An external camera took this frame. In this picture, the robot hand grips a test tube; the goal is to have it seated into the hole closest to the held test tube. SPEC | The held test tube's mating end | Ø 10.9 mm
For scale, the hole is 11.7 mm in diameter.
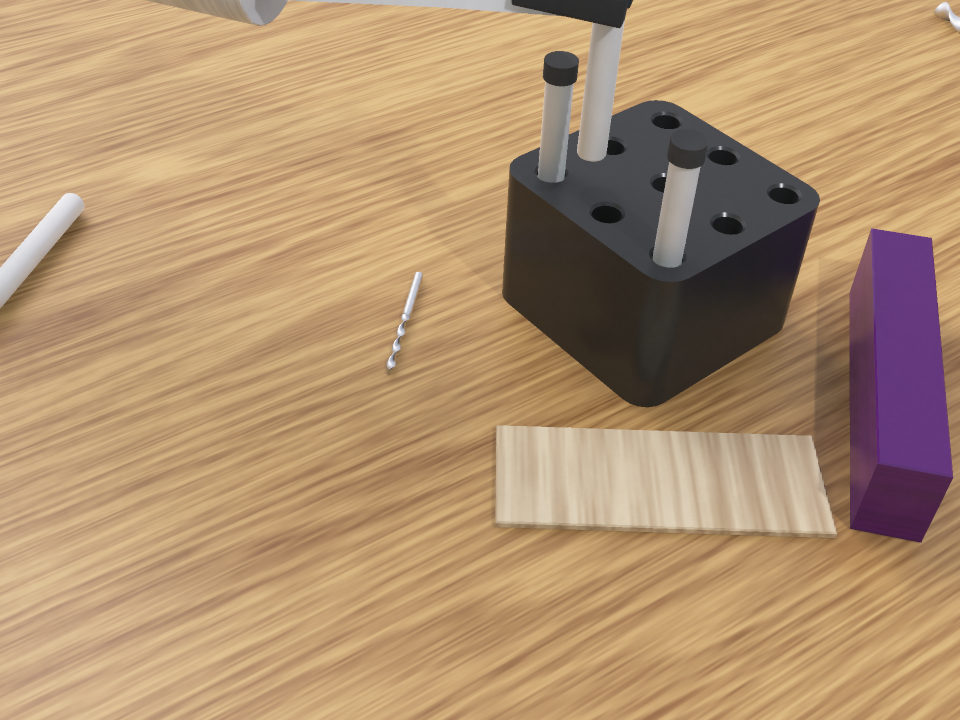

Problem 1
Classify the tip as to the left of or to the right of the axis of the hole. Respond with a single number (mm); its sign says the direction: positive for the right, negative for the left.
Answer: -8.7
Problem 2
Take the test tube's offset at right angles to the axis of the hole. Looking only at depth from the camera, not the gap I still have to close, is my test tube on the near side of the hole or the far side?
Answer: It's on the near side.
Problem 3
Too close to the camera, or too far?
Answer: Too close.
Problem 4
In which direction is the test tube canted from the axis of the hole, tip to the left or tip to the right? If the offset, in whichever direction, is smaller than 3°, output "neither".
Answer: neither
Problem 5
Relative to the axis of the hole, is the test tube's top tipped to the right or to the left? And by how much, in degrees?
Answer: right, 1°
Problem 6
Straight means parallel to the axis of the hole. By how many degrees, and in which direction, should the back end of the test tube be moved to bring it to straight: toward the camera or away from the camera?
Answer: 7°, toward the camera
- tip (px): (591, 155)
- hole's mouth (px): (607, 212)
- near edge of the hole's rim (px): (606, 221)
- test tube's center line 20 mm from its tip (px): (597, 105)
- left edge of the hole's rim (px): (592, 210)
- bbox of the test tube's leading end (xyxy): [578, 148, 604, 161]
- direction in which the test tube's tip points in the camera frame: [-0.06, 0.79, 0.61]
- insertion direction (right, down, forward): [-0.03, 0.72, 0.70]
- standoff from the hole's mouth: 28.2 mm
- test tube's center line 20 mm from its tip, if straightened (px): (596, 108)
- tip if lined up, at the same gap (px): (615, 151)
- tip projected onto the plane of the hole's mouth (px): (584, 216)
